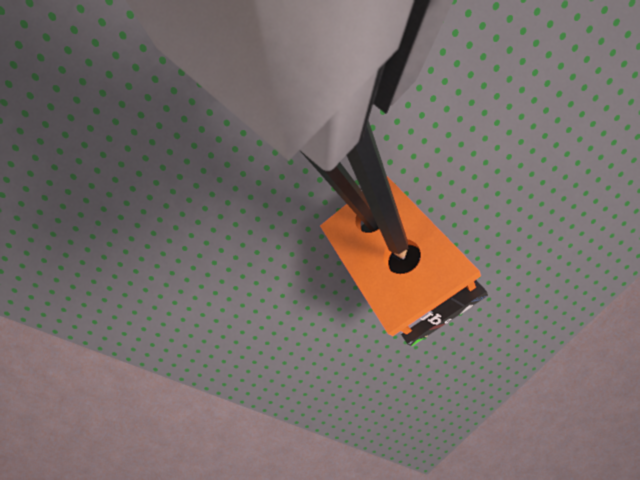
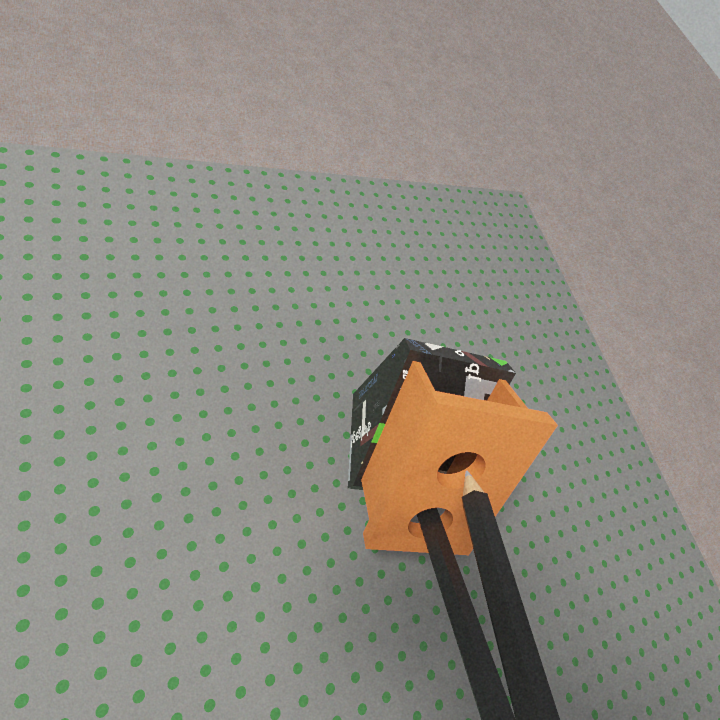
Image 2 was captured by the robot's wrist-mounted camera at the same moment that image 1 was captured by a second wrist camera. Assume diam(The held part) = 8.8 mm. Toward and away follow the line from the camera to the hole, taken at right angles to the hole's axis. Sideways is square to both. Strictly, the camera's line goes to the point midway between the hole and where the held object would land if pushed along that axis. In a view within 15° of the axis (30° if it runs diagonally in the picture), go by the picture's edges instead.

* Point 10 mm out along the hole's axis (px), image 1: [394, 248]
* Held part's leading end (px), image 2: [466, 471]
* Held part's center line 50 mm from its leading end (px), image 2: [514, 640]
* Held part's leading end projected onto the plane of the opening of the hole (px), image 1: [404, 259]
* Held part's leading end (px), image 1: [403, 257]
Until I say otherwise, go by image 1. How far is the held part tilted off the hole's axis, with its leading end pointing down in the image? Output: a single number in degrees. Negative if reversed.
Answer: 6
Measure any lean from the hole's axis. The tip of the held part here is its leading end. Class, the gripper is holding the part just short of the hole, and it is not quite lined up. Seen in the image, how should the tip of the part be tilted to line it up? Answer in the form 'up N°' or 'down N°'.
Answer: up 6°
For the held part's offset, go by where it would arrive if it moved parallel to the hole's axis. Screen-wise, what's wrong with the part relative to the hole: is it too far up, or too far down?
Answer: It's too far down on the screen.
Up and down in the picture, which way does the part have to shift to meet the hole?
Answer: Up
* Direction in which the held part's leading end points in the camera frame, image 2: [0.00, -0.52, 0.85]
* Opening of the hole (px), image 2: [461, 470]
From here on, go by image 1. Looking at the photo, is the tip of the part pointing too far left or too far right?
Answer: It's pointing too far left.
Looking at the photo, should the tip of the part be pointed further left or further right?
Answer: It should be pointed further right.
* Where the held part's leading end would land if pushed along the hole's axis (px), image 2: [464, 465]
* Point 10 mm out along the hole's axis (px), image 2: [472, 494]
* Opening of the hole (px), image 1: [401, 256]
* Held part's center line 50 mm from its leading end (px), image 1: [374, 184]
